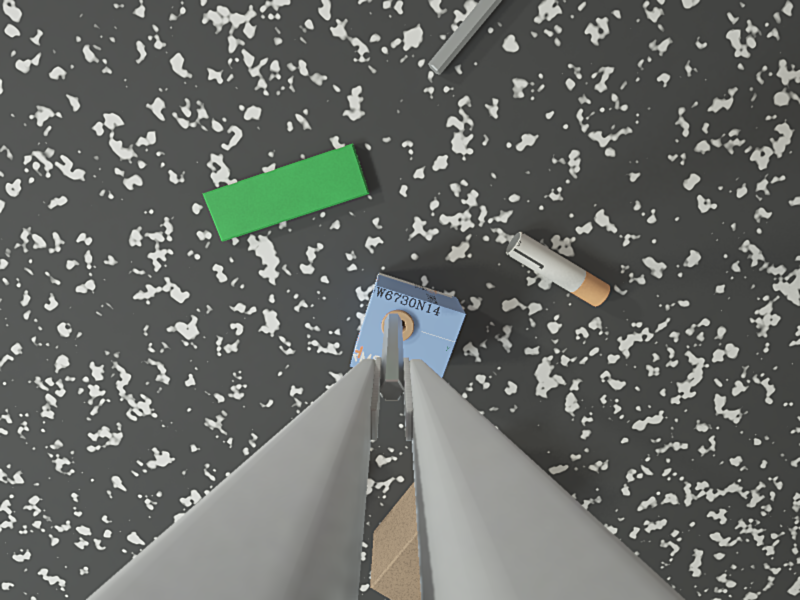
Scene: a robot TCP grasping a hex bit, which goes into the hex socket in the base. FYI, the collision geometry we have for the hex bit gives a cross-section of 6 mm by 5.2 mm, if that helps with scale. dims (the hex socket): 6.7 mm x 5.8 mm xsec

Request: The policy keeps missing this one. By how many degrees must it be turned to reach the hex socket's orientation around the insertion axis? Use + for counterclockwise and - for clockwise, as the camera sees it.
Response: -17°
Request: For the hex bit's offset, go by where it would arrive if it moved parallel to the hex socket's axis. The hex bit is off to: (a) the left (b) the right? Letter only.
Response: a
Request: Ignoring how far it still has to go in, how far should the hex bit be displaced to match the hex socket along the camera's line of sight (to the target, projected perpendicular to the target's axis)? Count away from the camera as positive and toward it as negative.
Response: +5 mm
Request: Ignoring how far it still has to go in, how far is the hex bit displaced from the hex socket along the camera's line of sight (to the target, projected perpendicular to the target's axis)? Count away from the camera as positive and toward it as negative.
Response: -5 mm
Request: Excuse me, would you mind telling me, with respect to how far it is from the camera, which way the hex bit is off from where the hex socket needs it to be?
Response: Too near the camera
